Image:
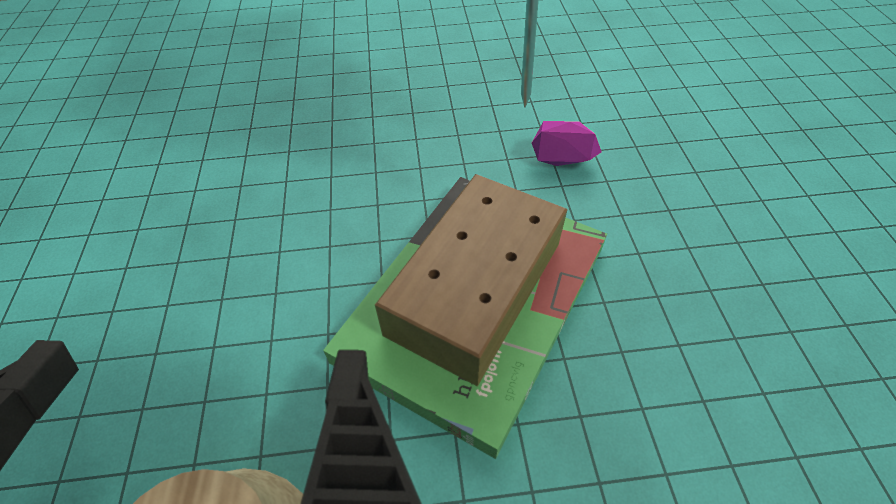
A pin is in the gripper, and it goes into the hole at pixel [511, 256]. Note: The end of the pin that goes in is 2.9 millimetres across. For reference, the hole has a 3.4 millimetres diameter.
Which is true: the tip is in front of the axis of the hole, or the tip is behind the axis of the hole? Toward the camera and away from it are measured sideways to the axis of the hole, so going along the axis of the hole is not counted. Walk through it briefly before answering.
Tip at (525, 107), hole at (511, 256)
Gap along the axis ≈ 28.9 mm
Pushed straight in, it lands at (515, 181)
Its miss has a component of 75.1 px away from the viewer
Scale that way ≈ 2.42 px/mm
Offset = 75.1 / 2.42 = 31.0 mm
=> behind
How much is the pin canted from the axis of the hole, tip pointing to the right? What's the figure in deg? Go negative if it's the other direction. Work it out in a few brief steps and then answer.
Tip at (525, 107)
20 mm back along its center line: (529, 36)
If it were straight, that would be at (533, 40)
The difference has a component of 4.0 px to the left
At about 4.01 px/mm, that's 4.0 / 4.01 = 1.0 mm
Its top leans asin(1.0 / 20) = 3° that way, so its tip points to the right
=> 3
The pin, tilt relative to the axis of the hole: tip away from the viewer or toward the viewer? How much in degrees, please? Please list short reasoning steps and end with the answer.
Tip at (525, 107)
20 mm back along its center line: (529, 36)
If it were straight, that would be at (533, 40)
The difference has a component of 3.9 px away from the viewer
At about 2.16 px/mm, that's 3.9 / 2.16 = 1.8 mm
Its top leans asin(1.8 / 20) = 5° that way, so its tip points toward the viewer
=> toward, 5°
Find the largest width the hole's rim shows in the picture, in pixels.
12 px
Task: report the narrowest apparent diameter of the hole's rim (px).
9 px
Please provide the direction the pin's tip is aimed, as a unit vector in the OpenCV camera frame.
[0.06, 0.67, 0.74]
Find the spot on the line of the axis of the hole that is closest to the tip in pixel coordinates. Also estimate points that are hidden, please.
(521, 185)
